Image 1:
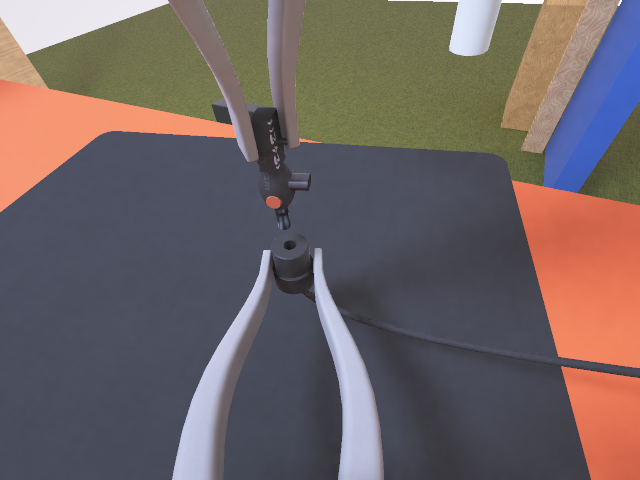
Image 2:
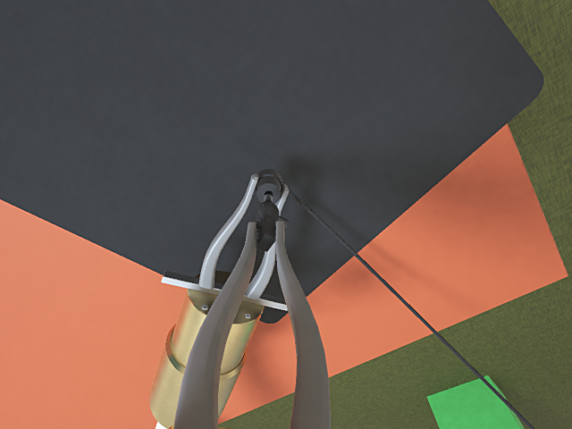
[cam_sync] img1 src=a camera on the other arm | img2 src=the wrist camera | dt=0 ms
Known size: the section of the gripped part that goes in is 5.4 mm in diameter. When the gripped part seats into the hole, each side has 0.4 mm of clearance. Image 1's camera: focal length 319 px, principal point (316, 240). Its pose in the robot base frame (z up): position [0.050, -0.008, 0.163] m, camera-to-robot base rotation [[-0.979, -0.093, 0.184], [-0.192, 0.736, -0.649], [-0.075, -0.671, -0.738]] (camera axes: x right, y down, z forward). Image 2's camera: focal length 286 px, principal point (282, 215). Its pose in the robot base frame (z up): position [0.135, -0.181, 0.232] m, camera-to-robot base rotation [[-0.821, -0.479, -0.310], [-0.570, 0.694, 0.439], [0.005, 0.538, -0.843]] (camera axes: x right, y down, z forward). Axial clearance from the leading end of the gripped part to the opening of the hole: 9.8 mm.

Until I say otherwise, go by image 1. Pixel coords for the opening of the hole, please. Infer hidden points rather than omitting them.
(289, 244)

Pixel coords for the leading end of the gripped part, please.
(284, 225)

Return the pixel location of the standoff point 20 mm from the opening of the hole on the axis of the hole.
(284, 210)

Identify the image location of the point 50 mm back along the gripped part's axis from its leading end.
(263, 114)

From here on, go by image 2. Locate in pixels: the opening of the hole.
(268, 194)

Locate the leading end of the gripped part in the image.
(268, 197)

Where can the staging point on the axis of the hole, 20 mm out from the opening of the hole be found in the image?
(268, 208)

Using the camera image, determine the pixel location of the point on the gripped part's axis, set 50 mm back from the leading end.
(266, 243)

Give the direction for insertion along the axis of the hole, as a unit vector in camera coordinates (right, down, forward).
[-0.04, -0.50, 0.87]

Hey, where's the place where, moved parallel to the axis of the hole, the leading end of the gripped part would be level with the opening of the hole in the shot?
(268, 191)

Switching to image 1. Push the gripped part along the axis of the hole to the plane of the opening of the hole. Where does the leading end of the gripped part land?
(287, 241)

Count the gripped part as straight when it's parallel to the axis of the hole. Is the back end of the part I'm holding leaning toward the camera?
Yes.

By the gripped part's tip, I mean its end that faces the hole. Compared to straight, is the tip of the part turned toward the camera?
No

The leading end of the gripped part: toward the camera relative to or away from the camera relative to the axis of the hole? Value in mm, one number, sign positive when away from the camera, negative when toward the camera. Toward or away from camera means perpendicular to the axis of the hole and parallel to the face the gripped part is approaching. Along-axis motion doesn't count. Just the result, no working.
2.3

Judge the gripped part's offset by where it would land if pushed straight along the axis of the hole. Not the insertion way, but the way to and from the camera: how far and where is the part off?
2.3 mm too far from the camera
